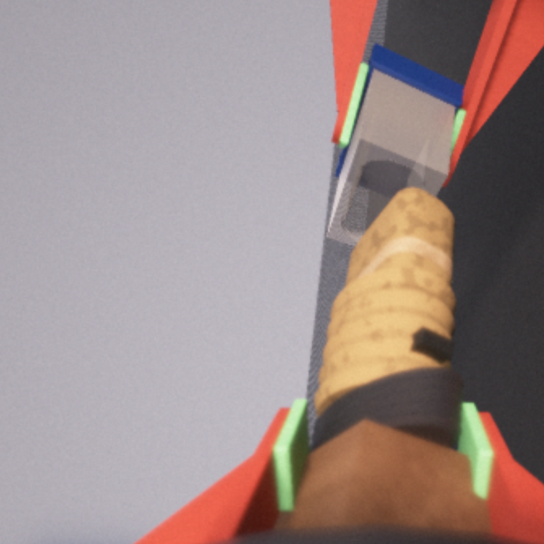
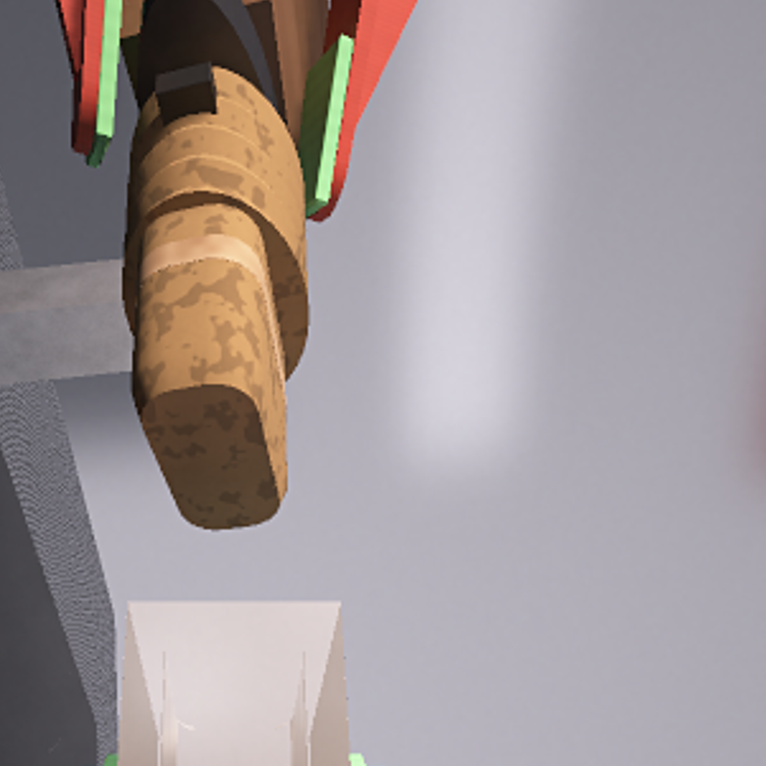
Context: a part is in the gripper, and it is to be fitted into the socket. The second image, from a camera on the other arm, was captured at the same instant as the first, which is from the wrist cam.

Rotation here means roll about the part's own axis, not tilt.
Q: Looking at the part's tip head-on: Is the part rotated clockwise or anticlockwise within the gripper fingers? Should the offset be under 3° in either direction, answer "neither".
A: Anticlockwise
